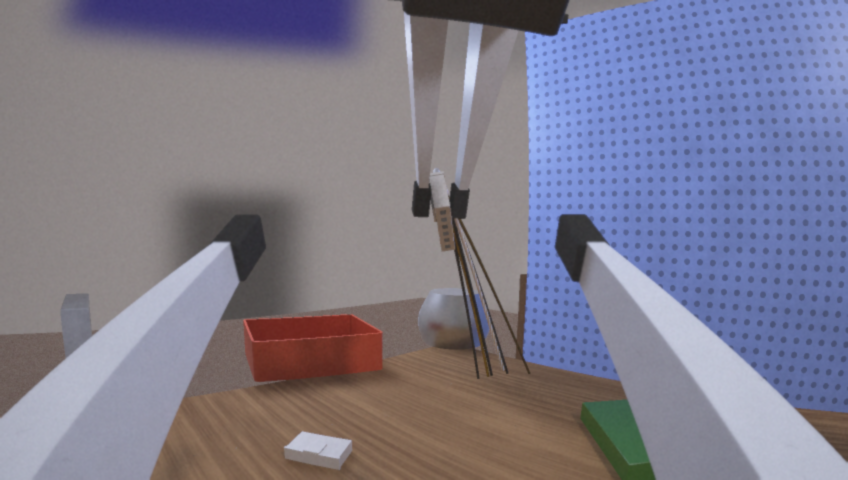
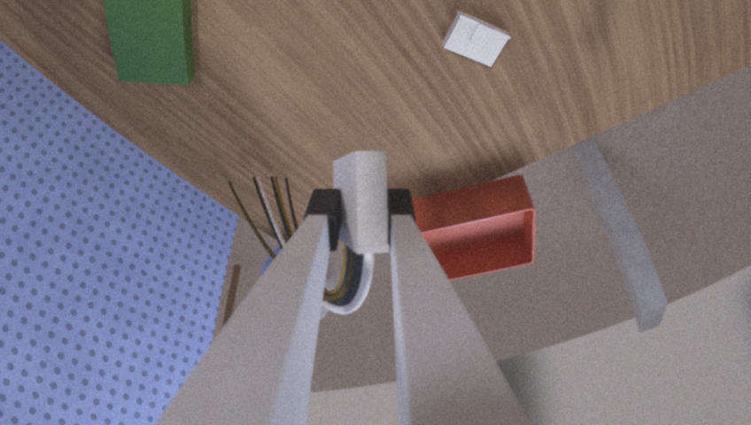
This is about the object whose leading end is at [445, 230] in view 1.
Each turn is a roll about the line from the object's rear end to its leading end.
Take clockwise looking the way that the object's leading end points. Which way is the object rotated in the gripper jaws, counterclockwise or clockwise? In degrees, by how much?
16 deg clockwise

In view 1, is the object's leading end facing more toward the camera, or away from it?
Toward

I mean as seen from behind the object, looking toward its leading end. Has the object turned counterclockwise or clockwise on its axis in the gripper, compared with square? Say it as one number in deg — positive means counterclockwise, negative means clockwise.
-16
